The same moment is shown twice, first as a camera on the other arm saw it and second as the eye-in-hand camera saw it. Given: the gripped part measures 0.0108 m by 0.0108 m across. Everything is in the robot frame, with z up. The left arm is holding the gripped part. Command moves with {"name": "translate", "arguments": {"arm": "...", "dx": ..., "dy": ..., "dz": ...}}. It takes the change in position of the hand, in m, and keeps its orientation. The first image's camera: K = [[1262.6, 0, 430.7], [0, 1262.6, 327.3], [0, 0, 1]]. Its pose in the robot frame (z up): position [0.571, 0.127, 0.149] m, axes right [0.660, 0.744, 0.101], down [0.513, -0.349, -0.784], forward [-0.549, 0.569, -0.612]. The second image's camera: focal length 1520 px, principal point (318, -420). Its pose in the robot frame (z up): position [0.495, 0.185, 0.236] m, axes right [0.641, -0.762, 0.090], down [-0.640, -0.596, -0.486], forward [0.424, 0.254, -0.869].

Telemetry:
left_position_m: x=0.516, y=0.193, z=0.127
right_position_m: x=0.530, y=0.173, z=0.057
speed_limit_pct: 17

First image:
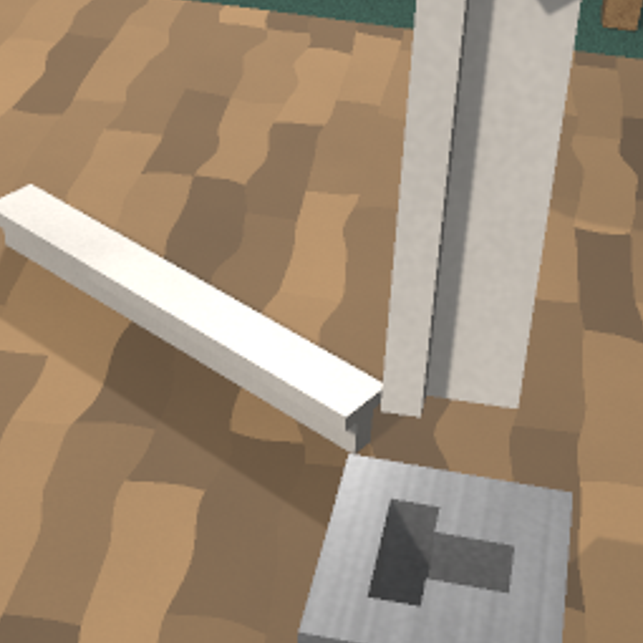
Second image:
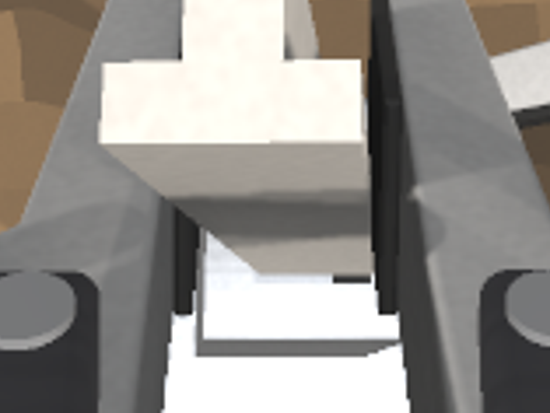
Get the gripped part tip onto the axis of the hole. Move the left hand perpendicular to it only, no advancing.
{"name": "translate", "arguments": {"arm": "left", "dx": 0.002, "dy": 0.000, "dz": 0.000}}
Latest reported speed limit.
17%
